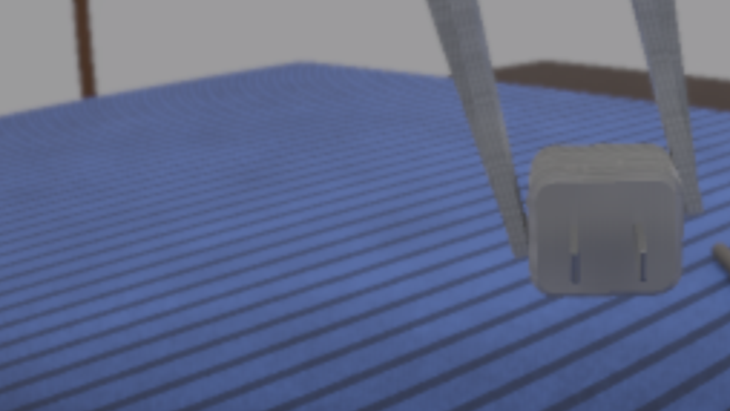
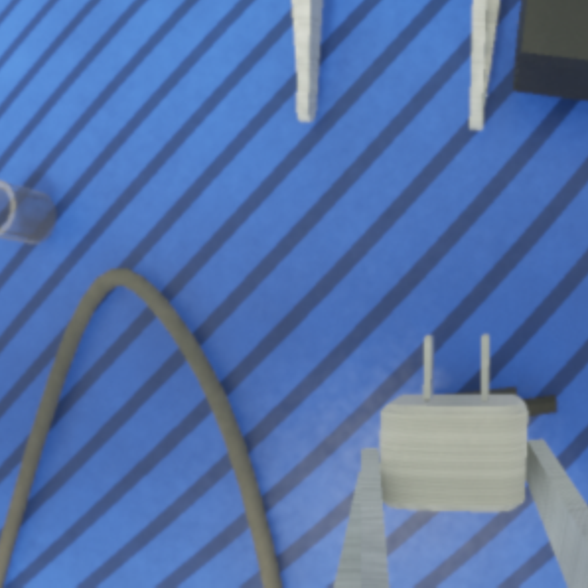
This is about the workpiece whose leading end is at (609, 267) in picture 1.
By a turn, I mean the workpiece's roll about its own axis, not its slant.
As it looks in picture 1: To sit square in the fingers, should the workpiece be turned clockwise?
no
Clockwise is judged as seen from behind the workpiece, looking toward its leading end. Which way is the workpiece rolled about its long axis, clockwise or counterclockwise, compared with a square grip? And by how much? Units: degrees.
counterclockwise, 12.4 deg
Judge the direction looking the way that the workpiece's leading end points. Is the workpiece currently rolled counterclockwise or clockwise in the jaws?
counterclockwise
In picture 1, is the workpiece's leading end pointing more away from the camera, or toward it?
toward
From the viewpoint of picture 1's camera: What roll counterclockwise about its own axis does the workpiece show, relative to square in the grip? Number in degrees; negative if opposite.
-12.4
